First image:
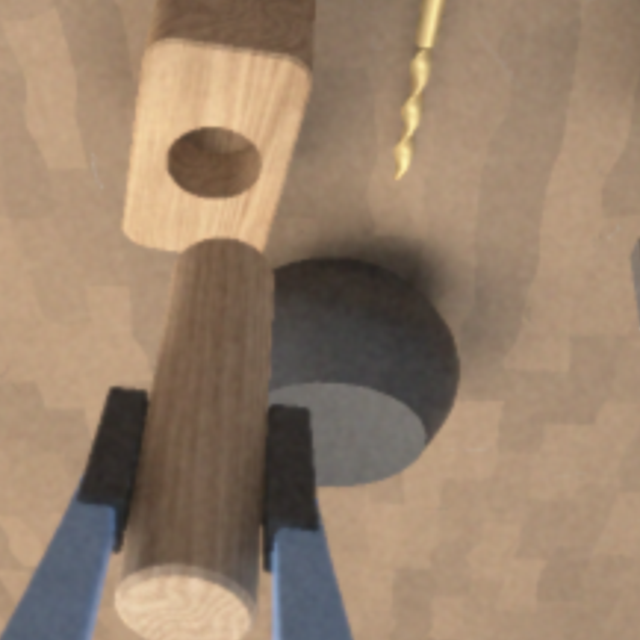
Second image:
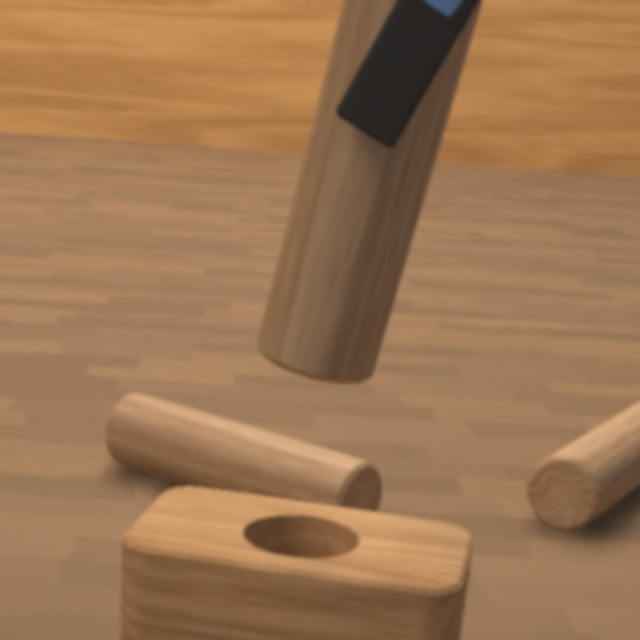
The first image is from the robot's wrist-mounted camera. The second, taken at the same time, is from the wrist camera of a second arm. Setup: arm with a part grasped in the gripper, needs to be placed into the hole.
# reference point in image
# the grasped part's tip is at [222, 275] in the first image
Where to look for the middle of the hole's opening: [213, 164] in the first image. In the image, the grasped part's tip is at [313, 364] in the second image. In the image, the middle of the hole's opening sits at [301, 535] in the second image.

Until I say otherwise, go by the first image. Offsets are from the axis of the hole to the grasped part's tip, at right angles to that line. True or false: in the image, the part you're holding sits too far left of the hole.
False
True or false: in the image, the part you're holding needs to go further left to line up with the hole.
True
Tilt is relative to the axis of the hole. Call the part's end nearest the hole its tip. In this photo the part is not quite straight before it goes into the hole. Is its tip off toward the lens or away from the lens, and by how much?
Away from the lens, 10°
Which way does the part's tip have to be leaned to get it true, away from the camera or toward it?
Toward
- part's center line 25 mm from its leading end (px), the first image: [212, 371]
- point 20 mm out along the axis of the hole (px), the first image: [204, 237]
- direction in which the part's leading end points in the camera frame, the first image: [0.16, -0.65, 0.74]
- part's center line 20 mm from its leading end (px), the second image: [349, 230]
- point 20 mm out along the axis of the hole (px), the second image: [311, 414]
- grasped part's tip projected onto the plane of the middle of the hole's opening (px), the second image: [298, 545]
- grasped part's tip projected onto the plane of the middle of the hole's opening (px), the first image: [234, 166]
